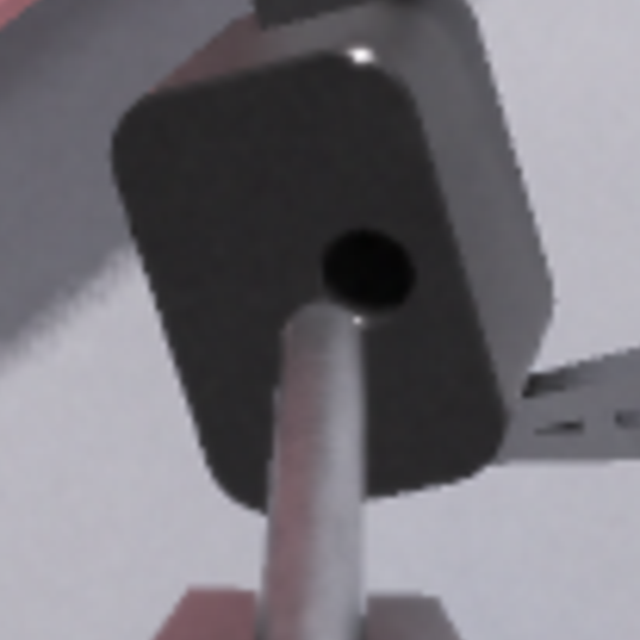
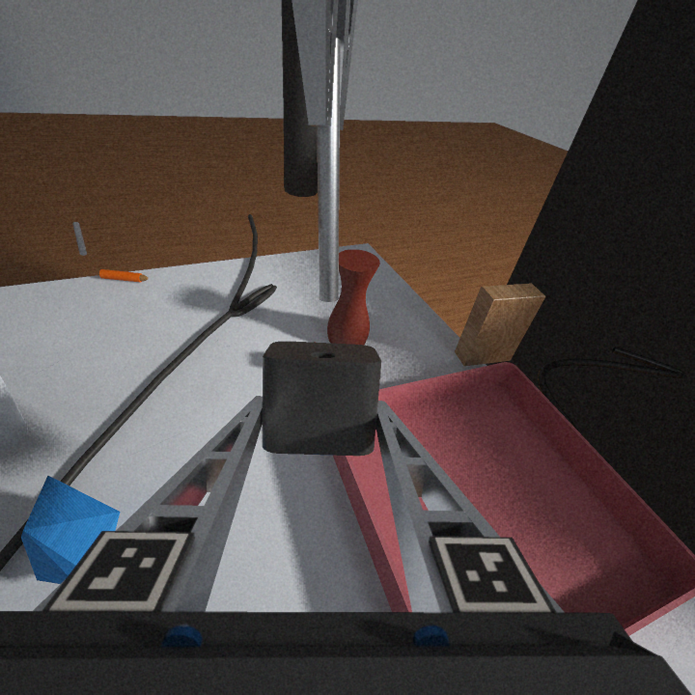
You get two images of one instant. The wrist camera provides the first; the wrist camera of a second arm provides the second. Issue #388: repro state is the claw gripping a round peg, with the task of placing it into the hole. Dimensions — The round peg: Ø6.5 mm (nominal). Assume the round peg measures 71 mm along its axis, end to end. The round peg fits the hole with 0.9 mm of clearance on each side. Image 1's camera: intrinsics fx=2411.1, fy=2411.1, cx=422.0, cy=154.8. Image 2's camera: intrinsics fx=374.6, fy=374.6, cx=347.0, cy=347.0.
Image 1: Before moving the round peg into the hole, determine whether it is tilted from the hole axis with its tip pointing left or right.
left

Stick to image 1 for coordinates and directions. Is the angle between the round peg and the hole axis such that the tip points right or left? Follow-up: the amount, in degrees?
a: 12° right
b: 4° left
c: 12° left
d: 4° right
c

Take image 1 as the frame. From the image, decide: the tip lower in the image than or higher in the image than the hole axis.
higher

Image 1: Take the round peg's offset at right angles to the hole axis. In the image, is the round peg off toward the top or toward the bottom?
Top

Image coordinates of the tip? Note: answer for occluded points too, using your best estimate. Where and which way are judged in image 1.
[322, 340]

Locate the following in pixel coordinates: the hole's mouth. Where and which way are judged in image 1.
[366, 277]

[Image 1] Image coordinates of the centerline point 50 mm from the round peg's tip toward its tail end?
[311, 617]

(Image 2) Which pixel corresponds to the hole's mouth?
[323, 354]

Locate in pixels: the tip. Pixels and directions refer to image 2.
[328, 299]

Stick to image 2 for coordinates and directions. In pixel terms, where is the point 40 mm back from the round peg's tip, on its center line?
[328, 169]

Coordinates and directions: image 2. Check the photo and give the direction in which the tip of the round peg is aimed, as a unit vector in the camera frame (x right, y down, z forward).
[-0.02, 0.91, 0.42]

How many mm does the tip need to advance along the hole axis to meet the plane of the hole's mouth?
20 mm

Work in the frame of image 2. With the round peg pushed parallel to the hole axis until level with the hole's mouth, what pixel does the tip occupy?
[326, 355]

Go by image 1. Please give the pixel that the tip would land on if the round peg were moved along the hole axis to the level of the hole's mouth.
[372, 264]

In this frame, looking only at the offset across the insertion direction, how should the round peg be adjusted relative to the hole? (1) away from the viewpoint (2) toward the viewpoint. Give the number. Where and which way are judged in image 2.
1
